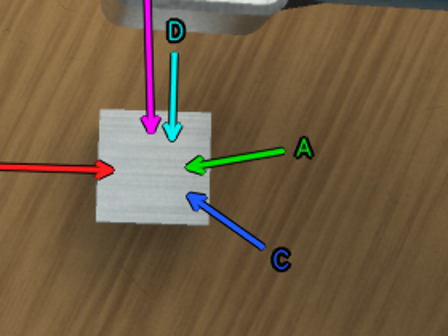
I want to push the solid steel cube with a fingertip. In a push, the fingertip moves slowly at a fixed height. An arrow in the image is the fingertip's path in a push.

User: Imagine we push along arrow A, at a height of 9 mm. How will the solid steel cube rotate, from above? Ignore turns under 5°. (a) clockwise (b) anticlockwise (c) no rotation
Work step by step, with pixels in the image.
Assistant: The push goes from (282, 151) to (188, 167).
In the image, it goes mostly left.
The center of mass is at (153, 170).
The push's line passes through the center of mass.
Pushing left, through the center of mass, slides it with almost no turn.
Answer: c
